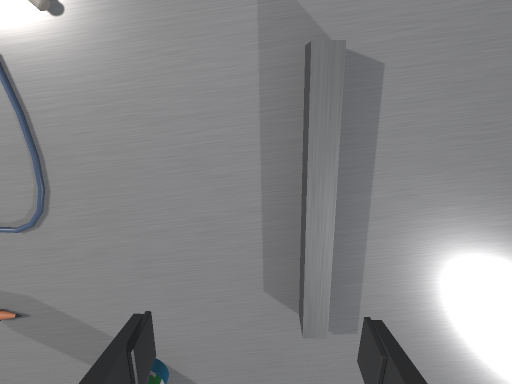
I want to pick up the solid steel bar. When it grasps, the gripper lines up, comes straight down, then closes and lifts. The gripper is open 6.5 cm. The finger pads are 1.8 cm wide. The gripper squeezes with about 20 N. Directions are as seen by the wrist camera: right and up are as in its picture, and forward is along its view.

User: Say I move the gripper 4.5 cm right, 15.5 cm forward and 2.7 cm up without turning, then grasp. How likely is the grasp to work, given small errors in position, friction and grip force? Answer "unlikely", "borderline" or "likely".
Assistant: likely

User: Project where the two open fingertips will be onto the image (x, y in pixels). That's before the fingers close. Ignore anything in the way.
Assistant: [271, 214] and [352, 216]

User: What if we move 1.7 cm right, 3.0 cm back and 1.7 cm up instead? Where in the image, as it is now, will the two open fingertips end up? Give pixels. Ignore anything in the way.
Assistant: [186, 317] and [480, 325]
